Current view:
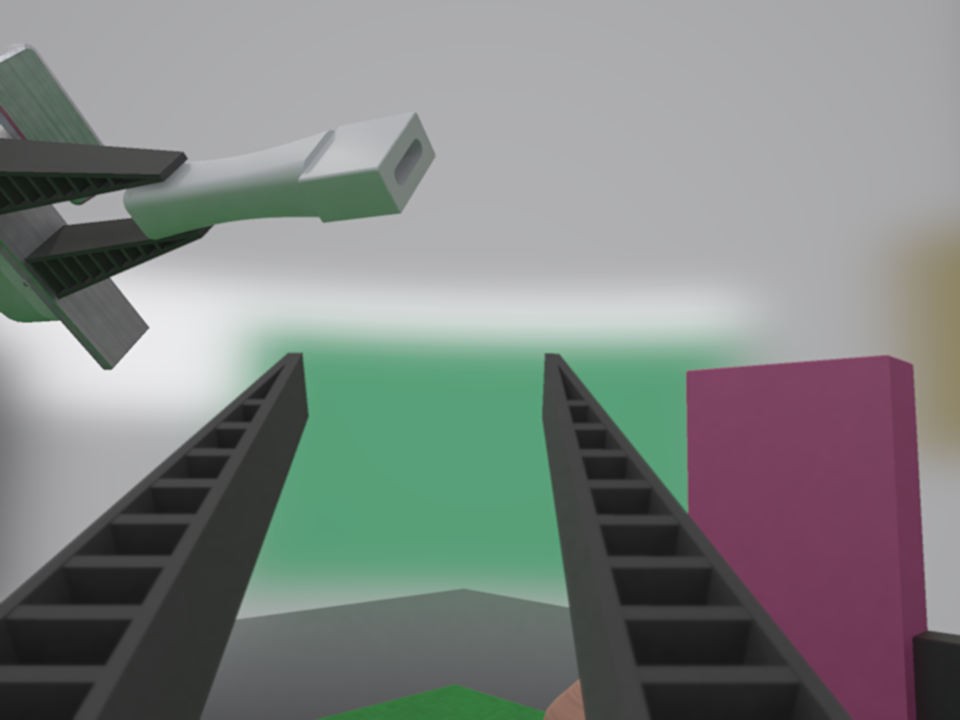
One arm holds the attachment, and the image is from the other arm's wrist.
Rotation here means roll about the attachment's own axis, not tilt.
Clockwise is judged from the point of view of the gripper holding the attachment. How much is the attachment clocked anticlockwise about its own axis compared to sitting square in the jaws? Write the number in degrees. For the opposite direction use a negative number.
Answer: -2.8

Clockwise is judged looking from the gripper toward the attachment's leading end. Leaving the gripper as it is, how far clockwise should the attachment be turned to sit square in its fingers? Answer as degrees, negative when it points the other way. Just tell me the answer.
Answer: -2.8

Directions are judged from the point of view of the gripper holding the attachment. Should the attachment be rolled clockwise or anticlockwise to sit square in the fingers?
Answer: Anticlockwise
